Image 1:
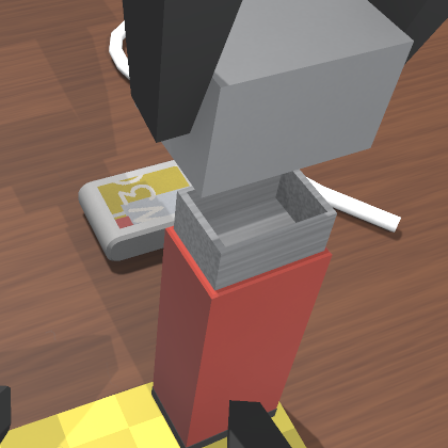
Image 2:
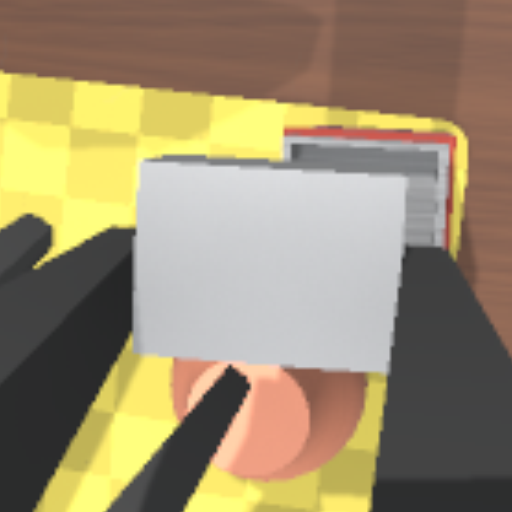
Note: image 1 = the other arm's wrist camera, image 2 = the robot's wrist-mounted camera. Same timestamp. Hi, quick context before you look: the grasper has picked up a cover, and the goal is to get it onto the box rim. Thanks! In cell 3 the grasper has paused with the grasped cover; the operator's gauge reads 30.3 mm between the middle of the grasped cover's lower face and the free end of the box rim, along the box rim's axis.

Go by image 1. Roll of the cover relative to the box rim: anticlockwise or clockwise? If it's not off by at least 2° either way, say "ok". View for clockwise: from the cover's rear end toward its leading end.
ok

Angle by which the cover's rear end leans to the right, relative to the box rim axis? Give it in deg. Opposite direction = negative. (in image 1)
2

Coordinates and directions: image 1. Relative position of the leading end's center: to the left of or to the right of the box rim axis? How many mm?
left, 4.2 mm

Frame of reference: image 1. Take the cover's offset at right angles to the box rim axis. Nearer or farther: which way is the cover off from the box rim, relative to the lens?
Nearer

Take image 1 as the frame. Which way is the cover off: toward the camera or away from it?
Toward the camera, 11.4 mm.
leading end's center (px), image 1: [251, 127]
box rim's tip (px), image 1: [256, 201]
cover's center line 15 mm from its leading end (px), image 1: [266, 61]
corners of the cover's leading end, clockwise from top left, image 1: [135, 106], [293, 68], [370, 149], [200, 199]
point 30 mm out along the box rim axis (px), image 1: [279, 97]
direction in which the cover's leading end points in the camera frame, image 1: [-0.08, 0.61, 0.79]
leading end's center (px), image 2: [283, 246]
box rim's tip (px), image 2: [362, 198]
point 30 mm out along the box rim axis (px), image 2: [350, 211]
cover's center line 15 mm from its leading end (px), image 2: [273, 259]
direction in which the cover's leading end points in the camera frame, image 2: [0.06, 0.01, 1.00]
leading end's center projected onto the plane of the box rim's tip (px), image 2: [305, 228]
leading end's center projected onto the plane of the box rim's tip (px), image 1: [231, 232]

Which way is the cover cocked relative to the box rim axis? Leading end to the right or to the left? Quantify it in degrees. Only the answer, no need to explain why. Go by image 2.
left, 2°

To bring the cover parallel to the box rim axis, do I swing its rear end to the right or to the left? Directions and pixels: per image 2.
left
